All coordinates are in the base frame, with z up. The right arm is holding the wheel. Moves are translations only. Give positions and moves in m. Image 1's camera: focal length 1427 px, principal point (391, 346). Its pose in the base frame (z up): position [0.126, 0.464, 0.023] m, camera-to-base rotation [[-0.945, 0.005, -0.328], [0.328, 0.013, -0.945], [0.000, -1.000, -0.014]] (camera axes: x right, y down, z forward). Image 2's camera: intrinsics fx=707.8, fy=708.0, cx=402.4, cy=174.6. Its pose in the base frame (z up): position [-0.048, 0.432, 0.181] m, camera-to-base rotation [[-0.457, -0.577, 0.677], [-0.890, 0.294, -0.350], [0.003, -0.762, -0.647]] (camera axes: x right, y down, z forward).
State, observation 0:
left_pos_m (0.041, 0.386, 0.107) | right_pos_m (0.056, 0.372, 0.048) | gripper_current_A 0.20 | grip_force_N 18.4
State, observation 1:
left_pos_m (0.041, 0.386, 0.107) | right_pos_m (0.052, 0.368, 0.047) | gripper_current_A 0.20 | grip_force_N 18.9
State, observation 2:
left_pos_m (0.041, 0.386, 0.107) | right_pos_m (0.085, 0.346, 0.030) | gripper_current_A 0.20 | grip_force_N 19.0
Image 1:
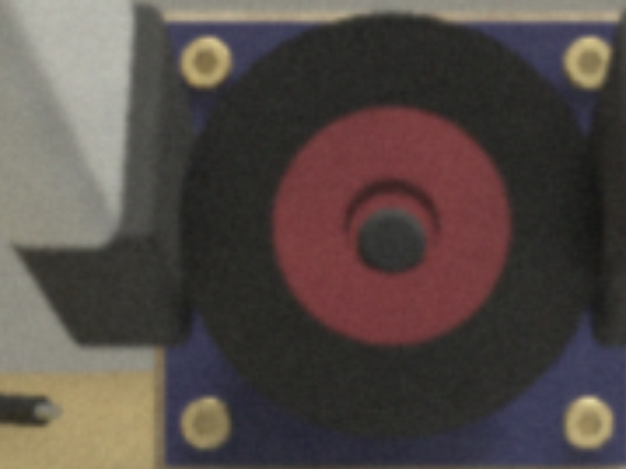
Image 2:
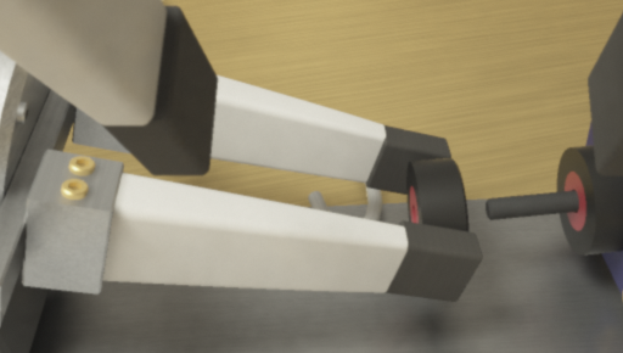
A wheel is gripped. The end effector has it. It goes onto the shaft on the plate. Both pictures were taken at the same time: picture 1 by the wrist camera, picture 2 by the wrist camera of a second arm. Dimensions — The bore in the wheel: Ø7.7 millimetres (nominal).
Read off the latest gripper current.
0.20 A
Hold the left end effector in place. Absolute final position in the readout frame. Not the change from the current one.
(0.041, 0.386, 0.107)
